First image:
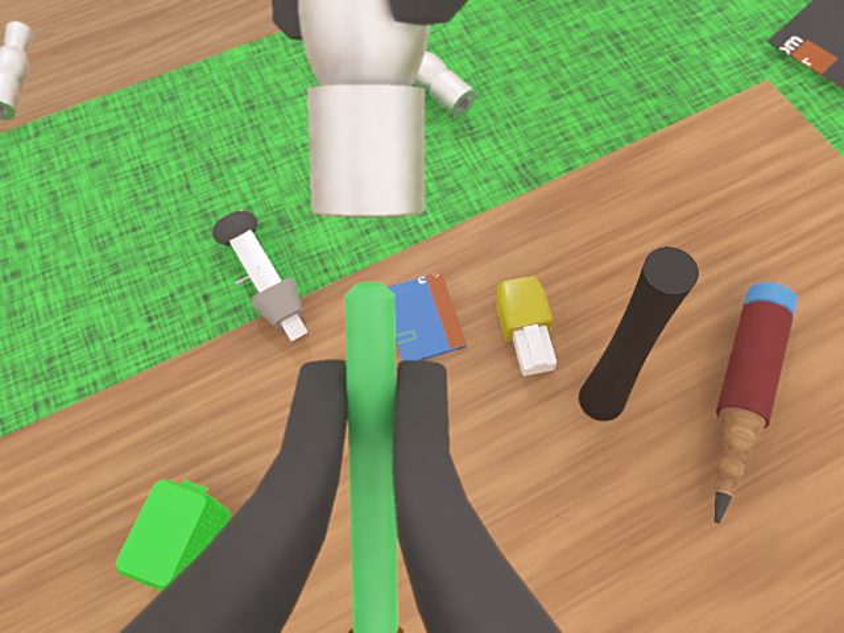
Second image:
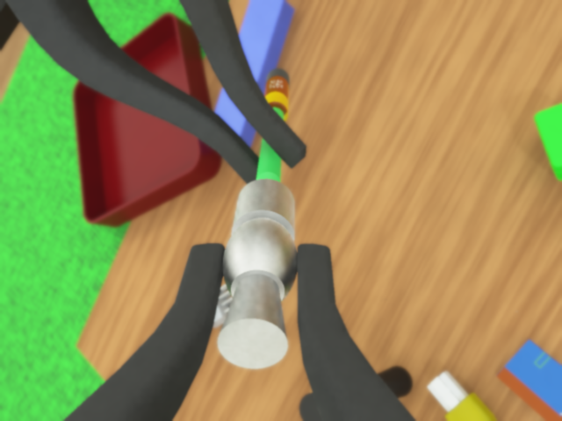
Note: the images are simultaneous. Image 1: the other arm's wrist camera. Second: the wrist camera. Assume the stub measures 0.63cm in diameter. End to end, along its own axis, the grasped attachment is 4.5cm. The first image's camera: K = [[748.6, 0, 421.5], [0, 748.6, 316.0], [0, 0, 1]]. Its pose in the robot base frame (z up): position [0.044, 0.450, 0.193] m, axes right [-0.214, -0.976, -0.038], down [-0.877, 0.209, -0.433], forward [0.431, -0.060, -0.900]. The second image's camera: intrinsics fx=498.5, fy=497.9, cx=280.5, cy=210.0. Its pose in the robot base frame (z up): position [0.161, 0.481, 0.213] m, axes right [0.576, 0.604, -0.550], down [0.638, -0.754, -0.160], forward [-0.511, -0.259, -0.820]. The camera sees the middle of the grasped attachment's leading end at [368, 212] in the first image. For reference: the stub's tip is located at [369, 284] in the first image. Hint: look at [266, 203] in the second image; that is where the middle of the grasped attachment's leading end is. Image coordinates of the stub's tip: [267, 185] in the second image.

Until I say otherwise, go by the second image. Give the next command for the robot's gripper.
It's lined up and straight, so push it straight on.
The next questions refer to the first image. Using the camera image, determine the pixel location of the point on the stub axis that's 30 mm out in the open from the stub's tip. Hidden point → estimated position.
[365, 29]
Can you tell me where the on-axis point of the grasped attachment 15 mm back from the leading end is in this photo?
[366, 83]
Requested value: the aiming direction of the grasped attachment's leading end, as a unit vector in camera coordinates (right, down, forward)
[0.00, 0.97, 0.23]
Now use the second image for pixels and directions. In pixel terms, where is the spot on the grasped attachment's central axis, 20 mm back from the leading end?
[261, 252]
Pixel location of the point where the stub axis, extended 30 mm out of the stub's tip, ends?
[261, 255]
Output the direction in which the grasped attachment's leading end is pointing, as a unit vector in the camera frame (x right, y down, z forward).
[0.02, -0.52, 0.85]
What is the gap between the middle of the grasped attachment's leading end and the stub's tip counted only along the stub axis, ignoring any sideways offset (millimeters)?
9.0
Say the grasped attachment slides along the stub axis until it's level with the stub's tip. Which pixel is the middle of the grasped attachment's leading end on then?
[267, 185]
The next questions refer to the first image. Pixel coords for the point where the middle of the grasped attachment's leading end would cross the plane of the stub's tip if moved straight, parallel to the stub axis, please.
[369, 284]
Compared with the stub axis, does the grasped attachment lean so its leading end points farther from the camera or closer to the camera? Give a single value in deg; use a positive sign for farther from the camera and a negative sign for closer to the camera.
0
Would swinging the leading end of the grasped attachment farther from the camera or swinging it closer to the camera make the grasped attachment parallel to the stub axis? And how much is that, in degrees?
0°
